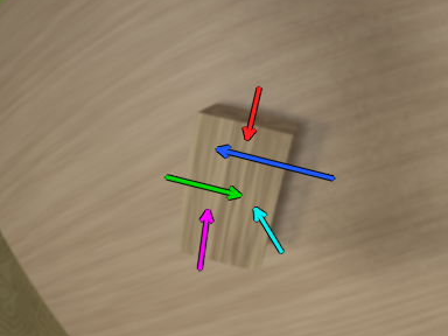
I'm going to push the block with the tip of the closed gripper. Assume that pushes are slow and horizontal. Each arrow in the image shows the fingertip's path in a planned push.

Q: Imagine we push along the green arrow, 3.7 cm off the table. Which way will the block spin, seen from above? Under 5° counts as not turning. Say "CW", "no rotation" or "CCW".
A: no rotation

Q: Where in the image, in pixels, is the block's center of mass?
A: (236, 186)

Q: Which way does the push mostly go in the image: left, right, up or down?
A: right
